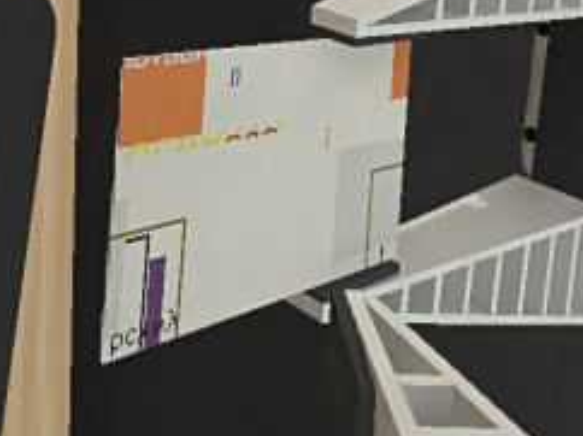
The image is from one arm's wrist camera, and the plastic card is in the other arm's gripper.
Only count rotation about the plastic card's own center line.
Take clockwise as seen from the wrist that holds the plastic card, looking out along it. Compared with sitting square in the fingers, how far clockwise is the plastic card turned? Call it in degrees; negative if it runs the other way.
4
